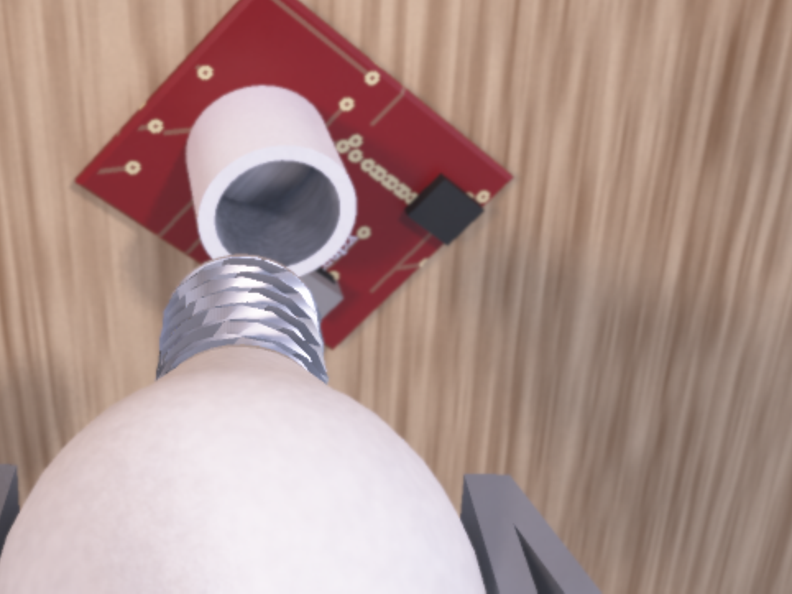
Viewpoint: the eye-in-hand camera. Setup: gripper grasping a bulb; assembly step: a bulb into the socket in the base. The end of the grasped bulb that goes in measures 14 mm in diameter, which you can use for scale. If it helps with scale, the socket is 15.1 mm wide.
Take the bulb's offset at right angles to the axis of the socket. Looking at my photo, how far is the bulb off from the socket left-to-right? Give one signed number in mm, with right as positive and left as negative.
-6.2 mm
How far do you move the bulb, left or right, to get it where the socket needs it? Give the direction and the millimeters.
6.2 mm right
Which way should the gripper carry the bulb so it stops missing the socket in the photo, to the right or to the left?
It should carry it to the right.
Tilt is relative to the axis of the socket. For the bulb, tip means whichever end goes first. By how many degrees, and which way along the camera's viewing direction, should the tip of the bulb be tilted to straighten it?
9° toward the camera
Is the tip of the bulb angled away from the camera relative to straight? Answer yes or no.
yes
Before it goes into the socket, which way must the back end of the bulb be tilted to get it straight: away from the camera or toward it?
The back end must be tilted 9° away from the camera.
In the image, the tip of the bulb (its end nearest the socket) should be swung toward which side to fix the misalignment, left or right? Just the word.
left
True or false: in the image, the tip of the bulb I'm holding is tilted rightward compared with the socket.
True
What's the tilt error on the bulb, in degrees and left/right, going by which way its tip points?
7° right
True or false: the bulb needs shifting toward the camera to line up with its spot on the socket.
False
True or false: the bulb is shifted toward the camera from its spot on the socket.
True
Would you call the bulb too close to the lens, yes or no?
Yes
